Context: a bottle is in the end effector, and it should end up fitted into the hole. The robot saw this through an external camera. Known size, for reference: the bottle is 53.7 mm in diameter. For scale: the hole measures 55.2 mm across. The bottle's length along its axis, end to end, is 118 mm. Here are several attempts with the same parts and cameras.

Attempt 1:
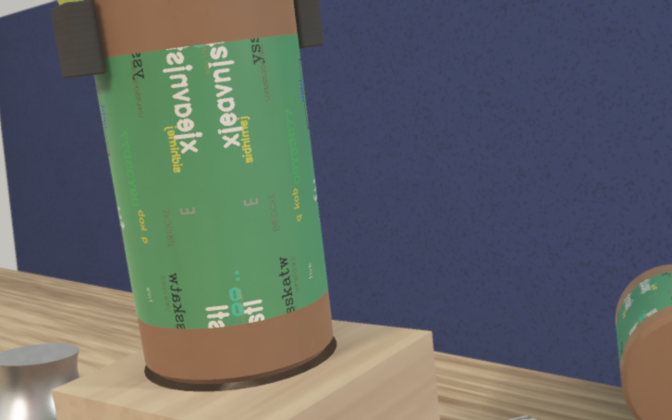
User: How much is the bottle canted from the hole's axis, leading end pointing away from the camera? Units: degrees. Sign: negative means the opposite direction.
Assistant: 0.0

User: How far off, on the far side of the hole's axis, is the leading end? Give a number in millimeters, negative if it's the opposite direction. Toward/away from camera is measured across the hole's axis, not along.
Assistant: 0

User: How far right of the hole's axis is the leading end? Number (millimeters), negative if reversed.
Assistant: 0

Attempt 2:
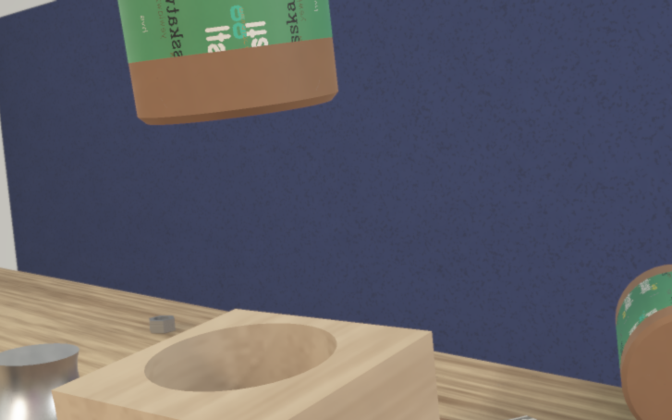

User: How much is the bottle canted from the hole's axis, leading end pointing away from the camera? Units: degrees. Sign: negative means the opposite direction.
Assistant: 0.0

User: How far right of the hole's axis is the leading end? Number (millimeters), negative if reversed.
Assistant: +9

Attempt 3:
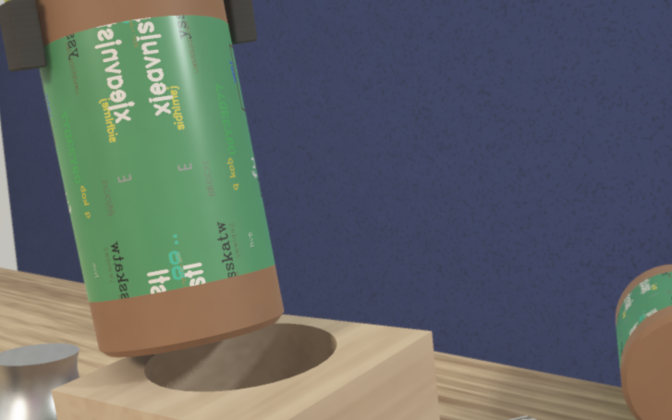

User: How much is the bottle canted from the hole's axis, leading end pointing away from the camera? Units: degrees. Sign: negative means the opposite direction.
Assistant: -10.4

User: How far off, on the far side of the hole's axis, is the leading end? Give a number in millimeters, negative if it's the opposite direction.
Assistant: +5

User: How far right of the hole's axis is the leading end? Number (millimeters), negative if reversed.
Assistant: -12

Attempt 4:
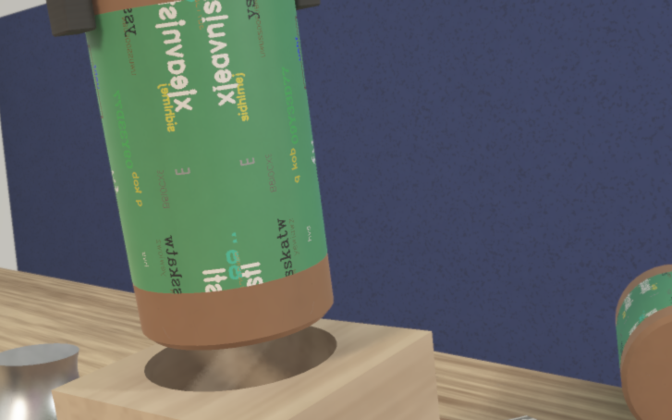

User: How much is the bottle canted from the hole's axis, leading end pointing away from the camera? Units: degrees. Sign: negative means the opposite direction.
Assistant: +0.3

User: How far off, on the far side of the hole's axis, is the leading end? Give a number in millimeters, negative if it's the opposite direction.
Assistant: -3

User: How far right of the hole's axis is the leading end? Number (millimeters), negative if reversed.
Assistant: +1
